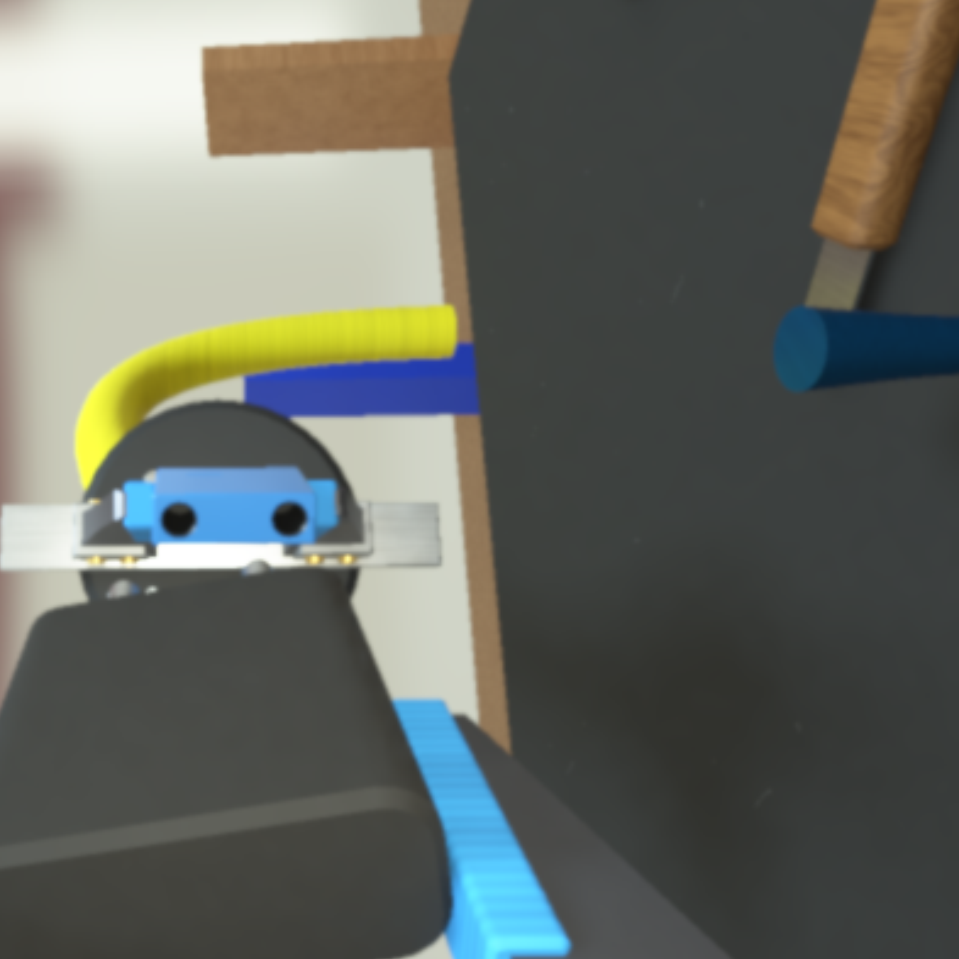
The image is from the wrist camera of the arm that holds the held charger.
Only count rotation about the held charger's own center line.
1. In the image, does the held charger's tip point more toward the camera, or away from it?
Away
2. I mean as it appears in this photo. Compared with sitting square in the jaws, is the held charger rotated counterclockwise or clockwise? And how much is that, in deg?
10° counterclockwise
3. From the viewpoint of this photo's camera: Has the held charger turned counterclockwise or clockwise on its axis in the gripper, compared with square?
Counterclockwise
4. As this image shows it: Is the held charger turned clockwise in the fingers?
No
